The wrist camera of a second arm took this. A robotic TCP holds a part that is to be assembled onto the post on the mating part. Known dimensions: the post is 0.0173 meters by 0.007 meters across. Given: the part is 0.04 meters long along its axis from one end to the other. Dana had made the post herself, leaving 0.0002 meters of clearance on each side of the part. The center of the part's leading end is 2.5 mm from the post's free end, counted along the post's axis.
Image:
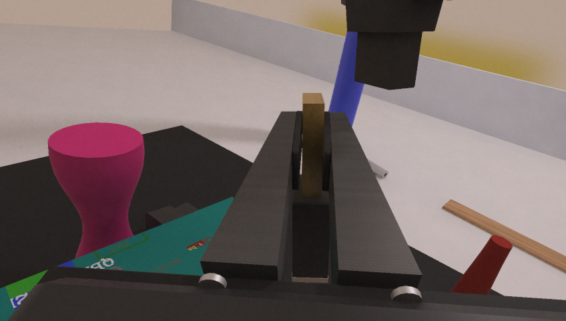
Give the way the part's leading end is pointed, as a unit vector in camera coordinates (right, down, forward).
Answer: [0.02, 0.92, 0.39]

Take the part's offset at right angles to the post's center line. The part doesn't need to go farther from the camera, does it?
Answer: No, it doesn't.

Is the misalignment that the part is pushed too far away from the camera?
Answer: Yes

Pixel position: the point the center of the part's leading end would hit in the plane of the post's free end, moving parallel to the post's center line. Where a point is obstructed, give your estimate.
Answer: (381, 90)

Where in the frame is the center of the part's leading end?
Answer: (382, 84)

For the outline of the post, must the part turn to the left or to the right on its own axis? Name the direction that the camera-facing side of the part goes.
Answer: Left

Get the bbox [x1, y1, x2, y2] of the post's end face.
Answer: [302, 92, 324, 103]

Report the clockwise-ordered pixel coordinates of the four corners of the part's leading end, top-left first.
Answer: (353, 81), (377, 79), (415, 87), (389, 90)

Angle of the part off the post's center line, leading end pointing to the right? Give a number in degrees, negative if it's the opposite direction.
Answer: 0.2

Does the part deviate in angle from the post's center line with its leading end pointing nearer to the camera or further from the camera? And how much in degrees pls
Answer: 0.2 deg nearer

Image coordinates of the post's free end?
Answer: (312, 97)

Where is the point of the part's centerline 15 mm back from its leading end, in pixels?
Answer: (386, 41)
